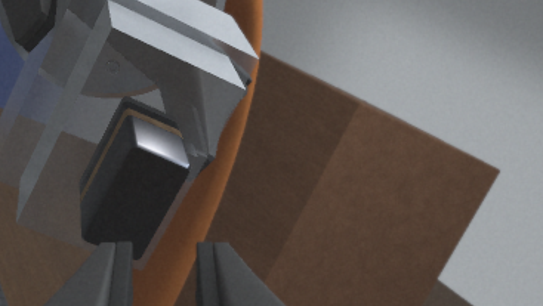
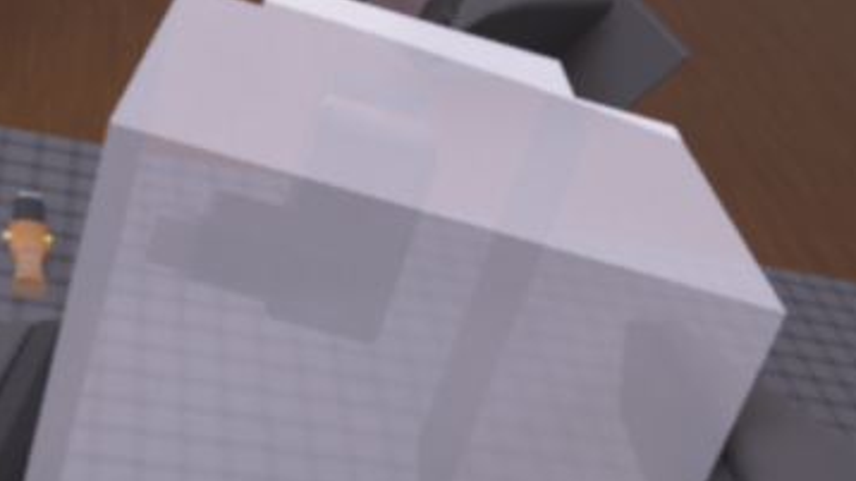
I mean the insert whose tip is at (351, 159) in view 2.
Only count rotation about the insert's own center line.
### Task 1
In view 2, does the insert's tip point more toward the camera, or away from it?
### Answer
Away
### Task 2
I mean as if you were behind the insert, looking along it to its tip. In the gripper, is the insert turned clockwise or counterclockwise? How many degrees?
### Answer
16° clockwise
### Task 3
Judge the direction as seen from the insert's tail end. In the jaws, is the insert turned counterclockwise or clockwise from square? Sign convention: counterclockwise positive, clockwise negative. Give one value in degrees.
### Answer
-16
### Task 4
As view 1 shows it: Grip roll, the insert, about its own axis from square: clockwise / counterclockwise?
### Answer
Counterclockwise
